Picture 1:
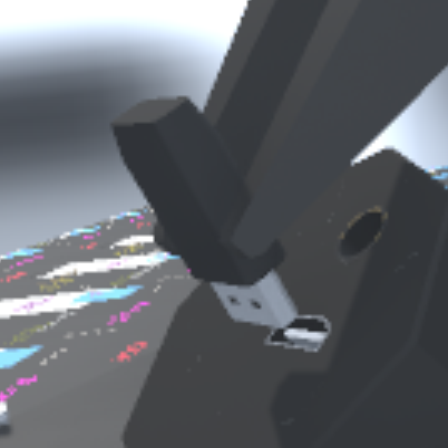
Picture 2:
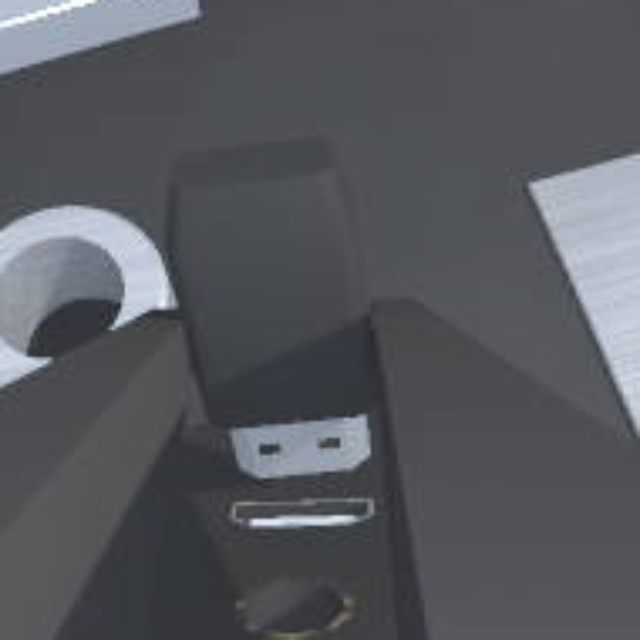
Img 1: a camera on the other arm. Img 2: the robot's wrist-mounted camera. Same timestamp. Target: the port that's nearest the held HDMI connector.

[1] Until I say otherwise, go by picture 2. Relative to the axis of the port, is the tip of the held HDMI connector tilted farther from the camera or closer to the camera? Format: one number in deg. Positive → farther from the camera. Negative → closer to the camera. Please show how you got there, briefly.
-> If it were straight, the held HDMI connector would be seen about 65° from end-on
It's seen about 47° from end-on
Its rear end leans 65 - 47 = 18° closer to the camera, so its tip points farther from the camera
Final answer: 18
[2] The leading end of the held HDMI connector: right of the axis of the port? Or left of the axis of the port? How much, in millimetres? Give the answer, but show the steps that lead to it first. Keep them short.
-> Tip at [304, 460], port at [302, 513]
Gap along the axis ≈ 5.8 mm
Pushed straight in, it lands at [308, 508]
Its miss has a component of 6.6 px right
Scale that way ≈ 9.29 px/mm
Offset = 6.6 / 9.29 = 0.7 mm
Final answer: 0.7 mm right
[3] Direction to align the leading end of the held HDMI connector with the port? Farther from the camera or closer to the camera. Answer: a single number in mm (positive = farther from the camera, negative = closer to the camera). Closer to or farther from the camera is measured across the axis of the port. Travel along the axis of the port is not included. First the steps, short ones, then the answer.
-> Picture 2: tip at [304, 460], port at [302, 513]
Picture 1: tip at [268, 316], port at [300, 331]
Let g be the gap along the axis, d the offset away from picture 2's camera, and s the offset to the right in picture 2
s ≈ 0.7 mm
In picture 2 it looks 5.6 mm out along the axis: 0.88 g + 0.47 d = 5.6
In picture 1 it looks 1.2 mm across the axis (down is positive): 0.94 d + 0.34 s = 1.2
Solving: g = 5.8 mm, d = 1.0 mm
Final answer: -1.0
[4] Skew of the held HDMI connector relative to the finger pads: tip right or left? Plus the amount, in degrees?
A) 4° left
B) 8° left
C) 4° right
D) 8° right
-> C
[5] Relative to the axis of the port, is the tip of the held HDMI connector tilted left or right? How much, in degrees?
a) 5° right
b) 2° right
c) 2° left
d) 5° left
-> a
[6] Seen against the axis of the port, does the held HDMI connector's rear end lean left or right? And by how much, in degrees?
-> 5° left
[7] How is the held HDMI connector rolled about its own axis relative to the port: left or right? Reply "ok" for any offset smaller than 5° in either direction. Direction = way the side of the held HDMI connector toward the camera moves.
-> ok
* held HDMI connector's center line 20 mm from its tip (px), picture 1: [204, 207]
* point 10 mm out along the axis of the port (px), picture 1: [254, 294]
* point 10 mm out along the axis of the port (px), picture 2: [296, 429]
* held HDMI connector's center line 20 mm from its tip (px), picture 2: [277, 311]
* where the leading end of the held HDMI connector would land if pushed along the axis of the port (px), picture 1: [294, 337]
